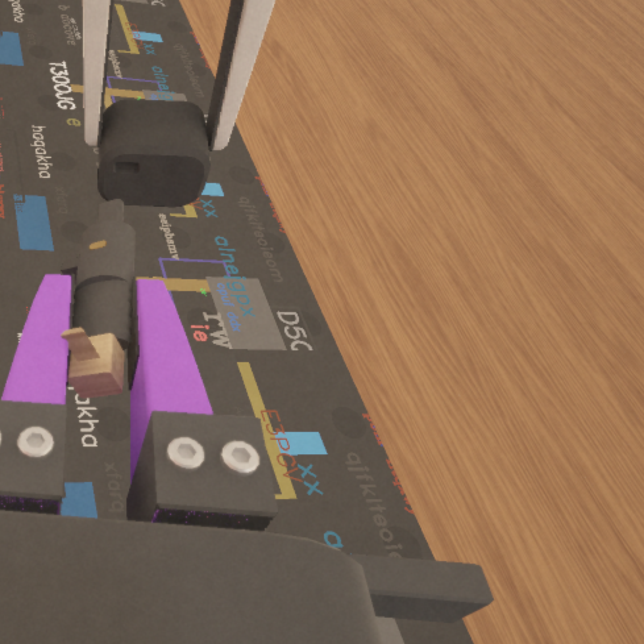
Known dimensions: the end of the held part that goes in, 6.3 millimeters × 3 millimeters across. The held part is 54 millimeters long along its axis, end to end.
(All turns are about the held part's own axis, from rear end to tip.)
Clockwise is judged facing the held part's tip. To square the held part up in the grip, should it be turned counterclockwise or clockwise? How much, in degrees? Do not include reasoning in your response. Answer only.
26 degrees counterclockwise
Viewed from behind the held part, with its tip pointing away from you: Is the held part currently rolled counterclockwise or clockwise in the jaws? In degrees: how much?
26 degrees counterclockwise
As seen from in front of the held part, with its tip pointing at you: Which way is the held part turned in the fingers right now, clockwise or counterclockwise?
clockwise
